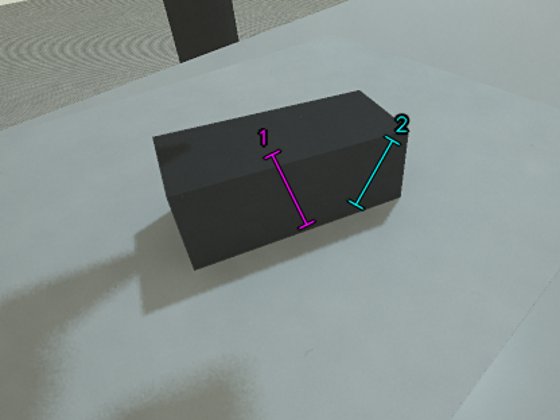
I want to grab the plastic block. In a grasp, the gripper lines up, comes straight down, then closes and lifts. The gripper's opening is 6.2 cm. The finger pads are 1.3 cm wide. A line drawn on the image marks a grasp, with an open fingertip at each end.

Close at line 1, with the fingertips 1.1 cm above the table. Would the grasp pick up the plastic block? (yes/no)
yes
